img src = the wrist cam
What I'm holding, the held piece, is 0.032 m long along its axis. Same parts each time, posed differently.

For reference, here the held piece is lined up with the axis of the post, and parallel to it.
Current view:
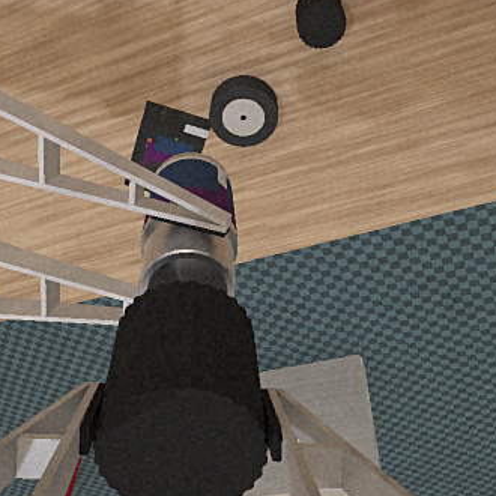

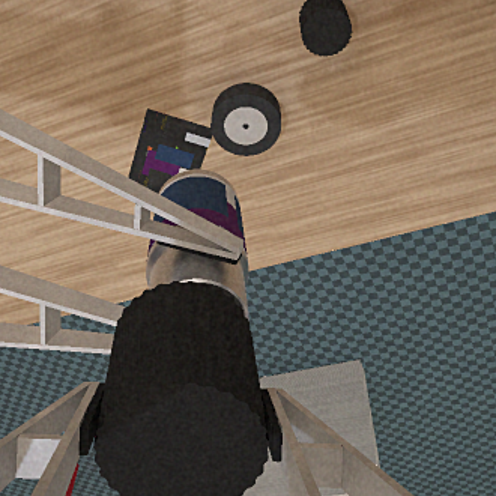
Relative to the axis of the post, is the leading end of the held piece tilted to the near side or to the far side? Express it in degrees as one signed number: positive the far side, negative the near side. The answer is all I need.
1
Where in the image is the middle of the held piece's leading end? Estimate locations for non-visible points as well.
(183, 339)
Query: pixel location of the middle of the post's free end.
(197, 324)

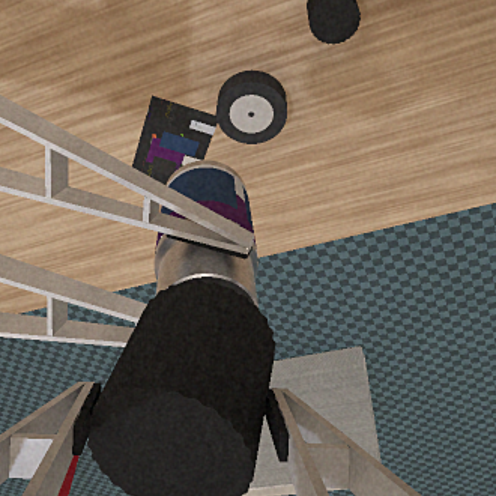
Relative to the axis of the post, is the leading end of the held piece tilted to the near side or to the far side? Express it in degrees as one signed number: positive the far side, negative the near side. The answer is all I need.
0
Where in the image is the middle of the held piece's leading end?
(206, 338)
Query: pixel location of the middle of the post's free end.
(206, 319)

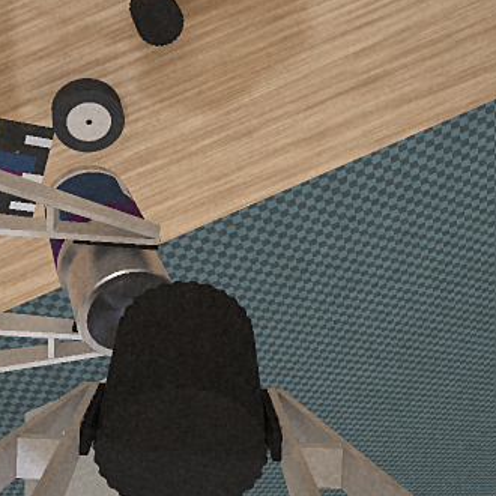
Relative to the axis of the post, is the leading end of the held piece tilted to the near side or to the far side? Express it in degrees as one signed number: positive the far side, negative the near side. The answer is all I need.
6
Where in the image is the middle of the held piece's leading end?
(185, 338)
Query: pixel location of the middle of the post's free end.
(129, 315)

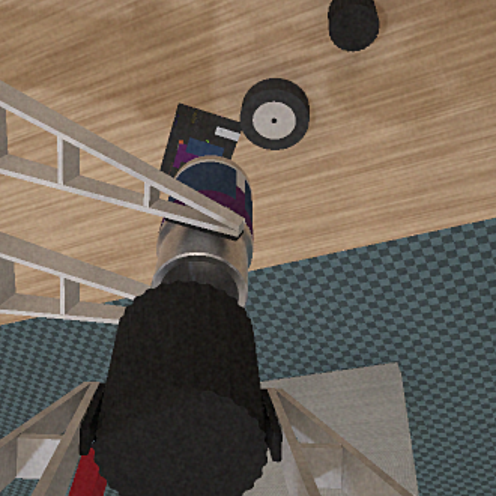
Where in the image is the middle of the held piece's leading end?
(185, 338)
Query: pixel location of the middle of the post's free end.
(198, 295)

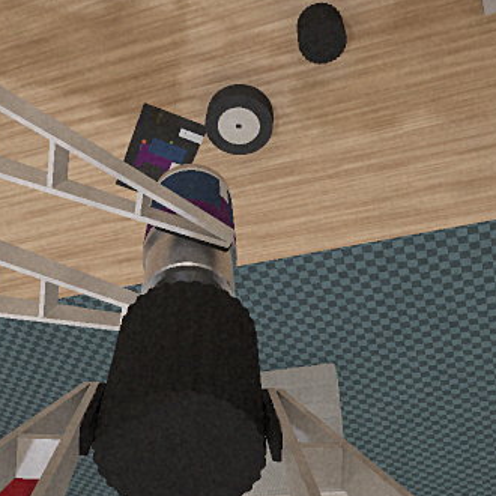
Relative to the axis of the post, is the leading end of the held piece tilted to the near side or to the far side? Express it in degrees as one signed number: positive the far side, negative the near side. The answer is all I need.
-1
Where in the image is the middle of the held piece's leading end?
(188, 337)
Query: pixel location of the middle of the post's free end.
(187, 304)

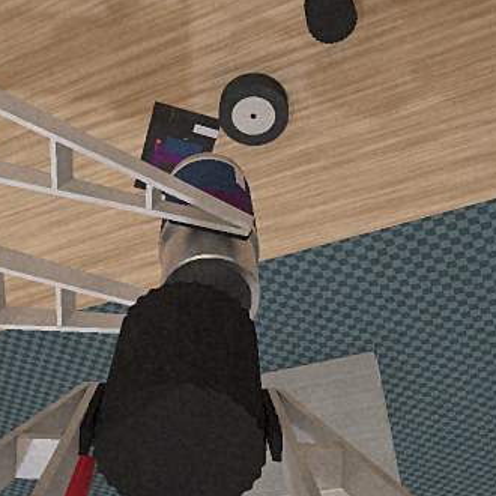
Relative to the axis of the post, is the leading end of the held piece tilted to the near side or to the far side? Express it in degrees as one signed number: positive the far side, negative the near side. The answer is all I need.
1
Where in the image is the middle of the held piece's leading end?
(188, 339)
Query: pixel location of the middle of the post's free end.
(209, 300)
